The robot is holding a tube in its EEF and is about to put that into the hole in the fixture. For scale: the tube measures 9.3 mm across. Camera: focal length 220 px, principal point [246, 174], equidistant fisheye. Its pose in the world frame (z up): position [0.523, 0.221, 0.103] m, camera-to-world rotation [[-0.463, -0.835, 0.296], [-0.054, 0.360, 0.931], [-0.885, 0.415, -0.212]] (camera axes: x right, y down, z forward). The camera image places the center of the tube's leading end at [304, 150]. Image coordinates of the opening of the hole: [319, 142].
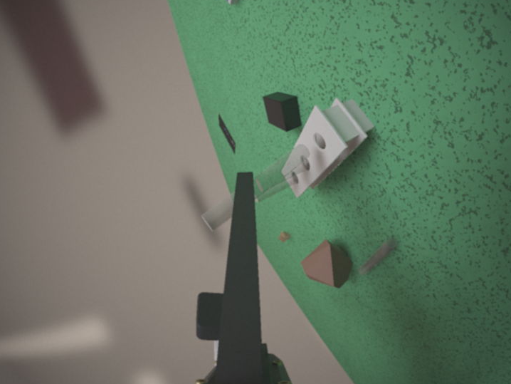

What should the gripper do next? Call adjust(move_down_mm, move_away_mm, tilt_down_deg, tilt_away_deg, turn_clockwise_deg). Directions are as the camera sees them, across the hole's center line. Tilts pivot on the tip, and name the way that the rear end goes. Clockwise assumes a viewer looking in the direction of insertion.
adjust(-0.5, -1.7, -10, 6, 0)
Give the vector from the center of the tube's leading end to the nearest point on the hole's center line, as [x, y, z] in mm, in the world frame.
[0.0, -1.8, 0.0]
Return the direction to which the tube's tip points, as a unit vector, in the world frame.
[0.20, 0.05, -0.98]
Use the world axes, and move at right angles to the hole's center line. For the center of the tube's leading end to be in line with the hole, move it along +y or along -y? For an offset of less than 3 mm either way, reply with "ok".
ok
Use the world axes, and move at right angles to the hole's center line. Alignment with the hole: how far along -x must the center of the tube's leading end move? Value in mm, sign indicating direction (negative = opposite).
0
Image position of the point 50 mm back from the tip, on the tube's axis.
[235, 202]
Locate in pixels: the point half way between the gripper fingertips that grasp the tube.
[246, 182]
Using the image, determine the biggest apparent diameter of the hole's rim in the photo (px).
17 px
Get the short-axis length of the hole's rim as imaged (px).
9 px
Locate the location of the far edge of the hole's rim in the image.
[315, 144]
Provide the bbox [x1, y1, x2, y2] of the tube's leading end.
[298, 144, 309, 156]
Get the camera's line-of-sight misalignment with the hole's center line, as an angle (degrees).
57 degrees
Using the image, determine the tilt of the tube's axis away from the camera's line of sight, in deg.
56 degrees
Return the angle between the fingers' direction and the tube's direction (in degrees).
51 degrees
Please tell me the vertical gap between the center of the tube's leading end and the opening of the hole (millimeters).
11 mm
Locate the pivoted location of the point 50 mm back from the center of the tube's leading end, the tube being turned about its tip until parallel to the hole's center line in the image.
[225, 188]
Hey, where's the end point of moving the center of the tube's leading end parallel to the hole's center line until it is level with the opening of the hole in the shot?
[318, 143]
